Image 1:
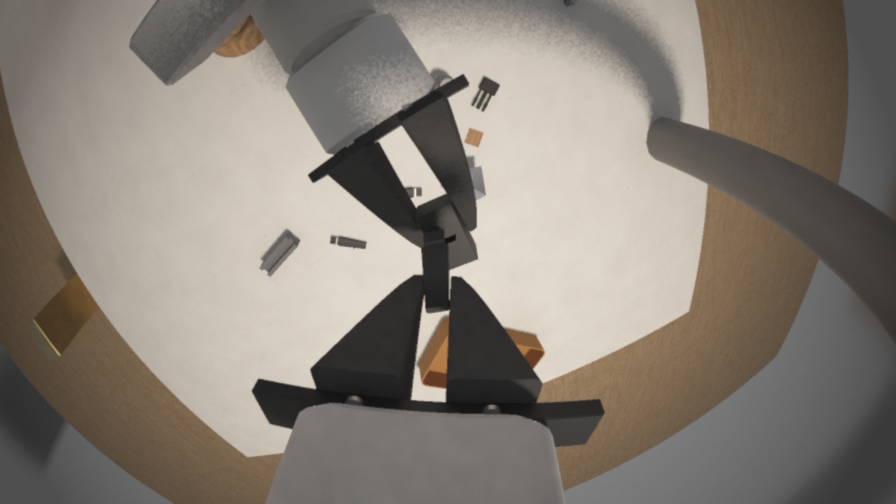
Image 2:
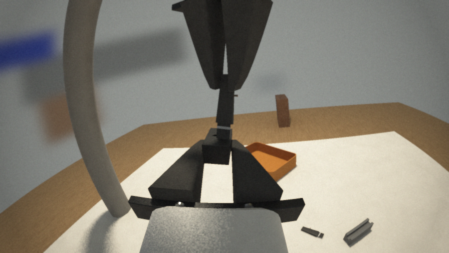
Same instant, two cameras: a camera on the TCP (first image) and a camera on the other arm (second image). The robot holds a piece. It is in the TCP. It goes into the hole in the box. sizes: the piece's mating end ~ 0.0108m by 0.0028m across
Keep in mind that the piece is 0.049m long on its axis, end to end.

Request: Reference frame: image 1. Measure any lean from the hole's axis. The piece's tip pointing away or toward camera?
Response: toward

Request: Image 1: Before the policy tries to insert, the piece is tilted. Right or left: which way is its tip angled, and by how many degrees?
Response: Left, 3.3 degrees

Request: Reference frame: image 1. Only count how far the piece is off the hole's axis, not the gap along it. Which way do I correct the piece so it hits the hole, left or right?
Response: right

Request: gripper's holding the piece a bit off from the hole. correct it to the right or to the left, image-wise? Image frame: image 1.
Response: to the right

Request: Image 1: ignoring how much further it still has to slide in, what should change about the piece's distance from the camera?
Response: make it farther

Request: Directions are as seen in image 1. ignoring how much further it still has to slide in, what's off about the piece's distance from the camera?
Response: it's too close

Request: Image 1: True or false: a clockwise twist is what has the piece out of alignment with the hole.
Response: True

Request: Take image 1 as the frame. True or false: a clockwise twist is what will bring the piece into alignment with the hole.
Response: False
